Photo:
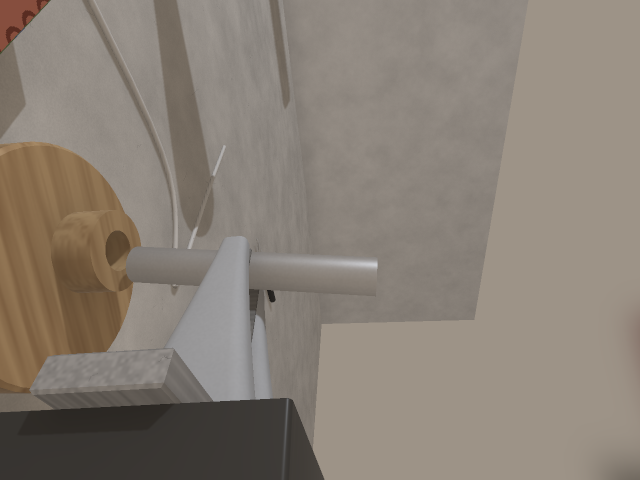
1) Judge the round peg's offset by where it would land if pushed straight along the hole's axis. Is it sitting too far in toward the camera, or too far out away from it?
Too far out away from it
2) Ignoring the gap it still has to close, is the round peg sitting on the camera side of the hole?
No
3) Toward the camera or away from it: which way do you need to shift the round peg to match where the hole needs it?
Toward
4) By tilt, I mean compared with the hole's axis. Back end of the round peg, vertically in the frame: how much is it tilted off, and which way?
5°, down
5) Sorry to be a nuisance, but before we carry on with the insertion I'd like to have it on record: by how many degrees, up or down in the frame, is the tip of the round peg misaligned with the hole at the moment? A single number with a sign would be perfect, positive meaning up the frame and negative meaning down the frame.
+5°
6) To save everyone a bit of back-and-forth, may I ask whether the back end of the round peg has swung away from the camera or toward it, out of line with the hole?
Toward
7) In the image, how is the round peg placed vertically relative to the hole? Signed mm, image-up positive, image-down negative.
-5 mm
